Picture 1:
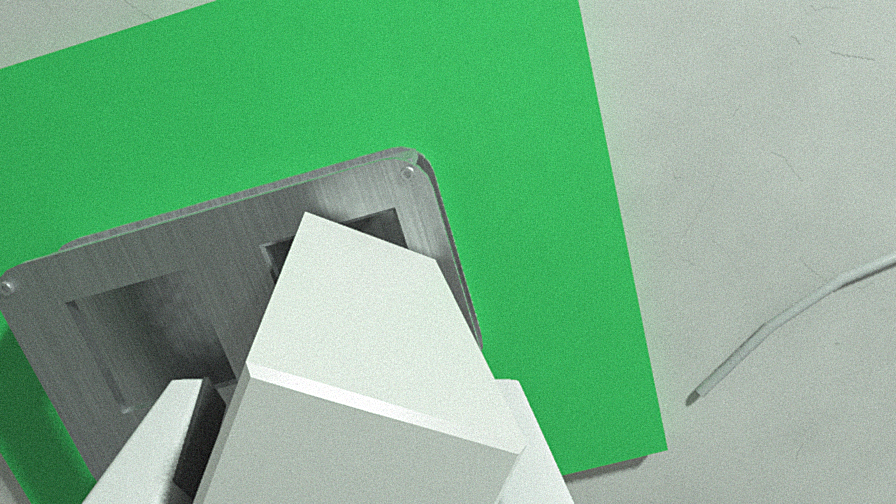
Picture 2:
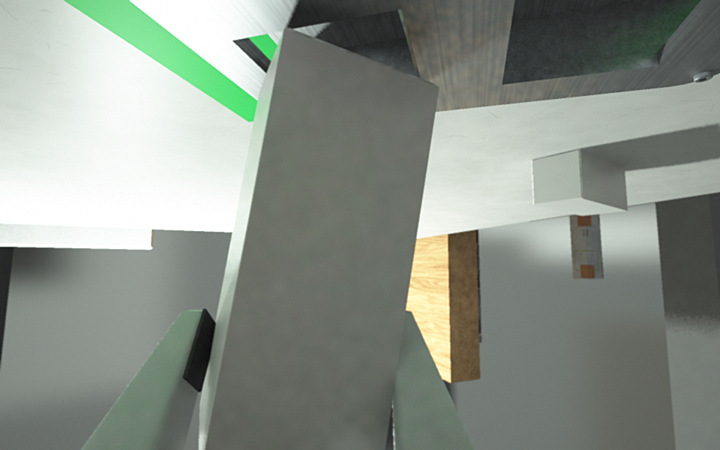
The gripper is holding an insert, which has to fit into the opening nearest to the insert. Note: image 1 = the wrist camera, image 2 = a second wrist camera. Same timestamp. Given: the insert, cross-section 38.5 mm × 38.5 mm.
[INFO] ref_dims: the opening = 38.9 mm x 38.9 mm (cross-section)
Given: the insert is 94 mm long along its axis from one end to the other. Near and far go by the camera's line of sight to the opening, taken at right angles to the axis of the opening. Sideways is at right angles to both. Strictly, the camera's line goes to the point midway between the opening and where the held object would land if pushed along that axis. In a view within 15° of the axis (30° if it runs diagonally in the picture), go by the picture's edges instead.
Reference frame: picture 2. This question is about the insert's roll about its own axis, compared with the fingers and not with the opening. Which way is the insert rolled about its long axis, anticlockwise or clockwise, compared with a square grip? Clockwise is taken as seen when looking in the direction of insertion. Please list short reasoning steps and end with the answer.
Across its leading end, its midline runs from (274, 63) to (398, 105)
Square in the fingers, that would run from (275, 75) to (406, 95)
So it's rolled about 23° clockwise
Final answer: Clockwise

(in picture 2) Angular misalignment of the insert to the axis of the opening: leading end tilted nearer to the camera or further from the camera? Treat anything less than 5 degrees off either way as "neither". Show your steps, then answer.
If it were straight, the insert would be seen about 63° from end-on
It's seen about 66° from end-on
Its back end leans 66 - 63 = 3° further from the camera, so its leading end points nearer to the camera
Final answer: neither

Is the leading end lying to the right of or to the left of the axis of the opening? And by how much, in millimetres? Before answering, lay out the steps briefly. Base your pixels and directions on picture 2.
Leading end at (341, 85), opening at (341, 71)
Gap along the axis ≈ 4.1 mm
Pushed straight in, it lands at (341, 71)
Its miss has a component of 0.2 px to the left
Scale that way ≈ 3.66 px/mm
Offset = 0.2 / 3.66 = 0.1 mm
Final answer: 0.1 mm left

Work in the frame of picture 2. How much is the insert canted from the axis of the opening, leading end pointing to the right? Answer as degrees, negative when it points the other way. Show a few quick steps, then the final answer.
Leading end at (341, 85)
50 mm back along its center line: (309, 267)
If it were straight, that would be at (338, 270)
The difference has a component of 29.4 px to the left
At about 3.87 px/mm, that's 29.4 / 3.87 = 7.6 mm
Its back end leans asin(7.6 / 50) = 9° that way, so its leading end points to the right
Final answer: 9

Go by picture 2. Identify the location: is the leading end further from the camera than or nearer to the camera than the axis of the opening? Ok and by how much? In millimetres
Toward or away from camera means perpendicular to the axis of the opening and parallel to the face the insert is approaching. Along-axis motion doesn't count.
0.0 mm
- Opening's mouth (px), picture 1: (349, 290)
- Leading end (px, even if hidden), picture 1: (347, 296)
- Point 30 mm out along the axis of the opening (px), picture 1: (330, 335)
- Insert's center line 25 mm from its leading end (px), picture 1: (346, 330)
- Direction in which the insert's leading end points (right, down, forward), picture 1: [-0.16, -0.26, 0.95]
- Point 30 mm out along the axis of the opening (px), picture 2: (340, 178)
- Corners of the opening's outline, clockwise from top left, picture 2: (237, 42), (397, 13), (421, 94), (306, 108)
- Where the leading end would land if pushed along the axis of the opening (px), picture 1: (349, 291)
